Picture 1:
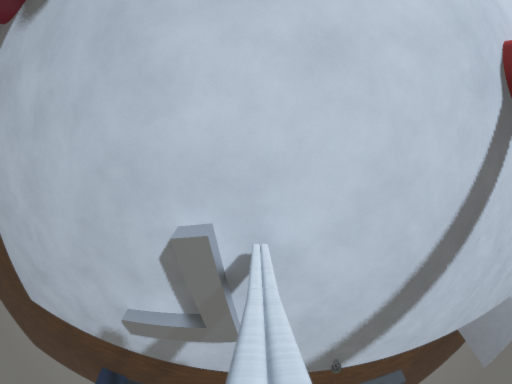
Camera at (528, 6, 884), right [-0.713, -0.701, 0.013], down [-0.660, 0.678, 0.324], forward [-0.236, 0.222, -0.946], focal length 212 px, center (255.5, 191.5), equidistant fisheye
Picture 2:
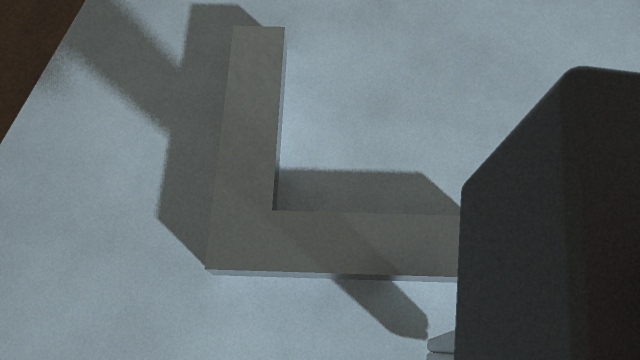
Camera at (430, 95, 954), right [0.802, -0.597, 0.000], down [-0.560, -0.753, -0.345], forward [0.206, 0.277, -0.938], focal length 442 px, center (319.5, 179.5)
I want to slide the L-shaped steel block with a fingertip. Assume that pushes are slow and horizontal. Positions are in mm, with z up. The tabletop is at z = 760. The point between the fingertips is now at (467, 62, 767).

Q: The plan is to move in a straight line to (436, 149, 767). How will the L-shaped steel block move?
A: It slides, and turns clockwise by about 10° (seen from above).

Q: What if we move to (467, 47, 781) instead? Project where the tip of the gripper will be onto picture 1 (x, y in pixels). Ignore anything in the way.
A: (277, 251)
